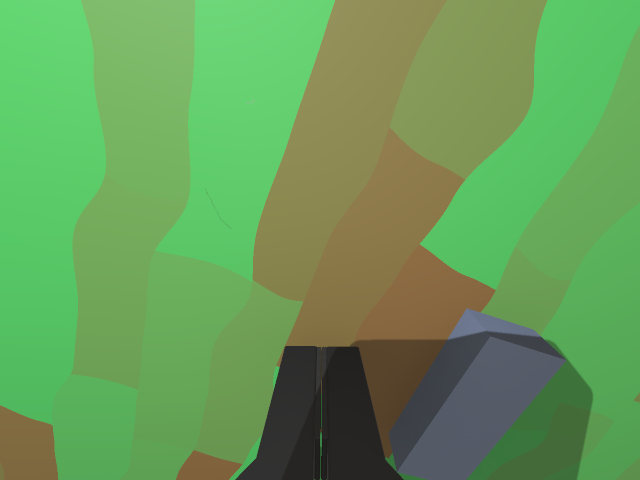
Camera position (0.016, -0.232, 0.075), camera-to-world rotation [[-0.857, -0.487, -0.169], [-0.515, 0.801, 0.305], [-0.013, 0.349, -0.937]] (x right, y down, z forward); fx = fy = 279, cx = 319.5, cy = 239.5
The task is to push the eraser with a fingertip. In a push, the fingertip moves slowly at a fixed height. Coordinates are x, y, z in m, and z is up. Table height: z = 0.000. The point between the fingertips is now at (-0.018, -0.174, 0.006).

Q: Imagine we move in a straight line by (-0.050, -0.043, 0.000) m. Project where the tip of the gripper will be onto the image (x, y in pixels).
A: (540, 338)

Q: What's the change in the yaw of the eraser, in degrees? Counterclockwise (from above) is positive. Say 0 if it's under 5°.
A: -42
